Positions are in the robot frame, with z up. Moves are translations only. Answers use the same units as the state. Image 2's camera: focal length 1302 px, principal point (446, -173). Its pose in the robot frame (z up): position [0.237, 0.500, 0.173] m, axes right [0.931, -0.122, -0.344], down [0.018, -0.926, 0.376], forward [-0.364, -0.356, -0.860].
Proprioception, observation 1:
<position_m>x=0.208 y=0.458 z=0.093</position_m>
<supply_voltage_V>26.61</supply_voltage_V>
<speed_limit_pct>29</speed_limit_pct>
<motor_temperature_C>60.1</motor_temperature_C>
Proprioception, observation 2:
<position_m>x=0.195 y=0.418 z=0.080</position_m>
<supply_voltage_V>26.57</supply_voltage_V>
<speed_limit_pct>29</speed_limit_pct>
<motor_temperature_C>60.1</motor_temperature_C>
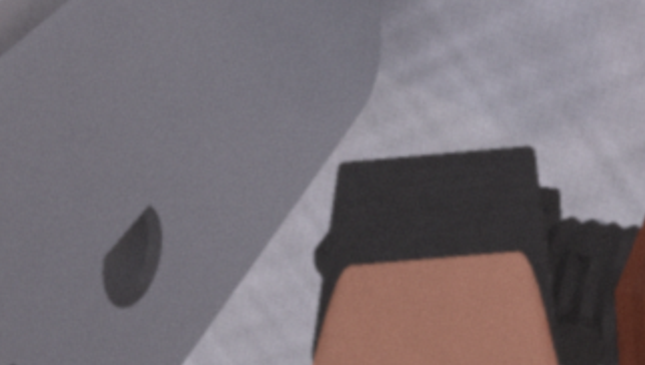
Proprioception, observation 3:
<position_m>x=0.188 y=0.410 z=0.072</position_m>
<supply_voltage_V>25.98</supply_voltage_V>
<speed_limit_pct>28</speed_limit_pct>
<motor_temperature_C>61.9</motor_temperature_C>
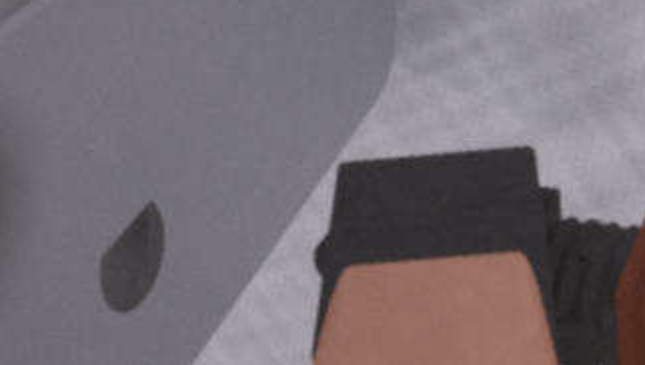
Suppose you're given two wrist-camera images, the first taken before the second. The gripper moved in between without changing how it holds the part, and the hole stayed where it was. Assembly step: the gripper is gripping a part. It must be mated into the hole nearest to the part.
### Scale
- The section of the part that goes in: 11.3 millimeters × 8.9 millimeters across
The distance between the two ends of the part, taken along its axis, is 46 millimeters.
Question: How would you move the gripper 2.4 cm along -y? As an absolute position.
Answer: x=0.188 y=0.386 z=0.072
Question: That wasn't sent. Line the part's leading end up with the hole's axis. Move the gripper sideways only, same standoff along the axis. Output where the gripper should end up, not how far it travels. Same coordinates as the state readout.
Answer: x=0.188 y=0.410 z=0.077
